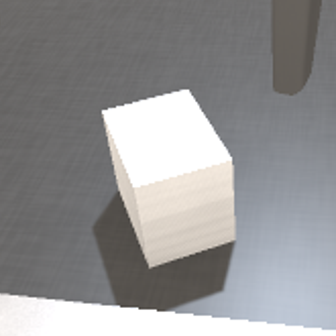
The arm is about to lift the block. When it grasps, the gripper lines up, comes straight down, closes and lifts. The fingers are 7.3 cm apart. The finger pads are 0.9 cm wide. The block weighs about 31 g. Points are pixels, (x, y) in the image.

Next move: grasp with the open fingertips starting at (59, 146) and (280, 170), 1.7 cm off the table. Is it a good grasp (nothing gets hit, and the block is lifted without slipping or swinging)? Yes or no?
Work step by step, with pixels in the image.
Way in: clear.
The fingers overlap it by 1.6 cm from their tips.
Width at the pads: 3.5 cm
Once gripped, the pads press on it about 10° from head-on.
Weight: about 31 g
Center of mass: (169, 175), 0.9 cm horizontally from the middle of where it's gripped
The pads can hold that.
Answer: Yes
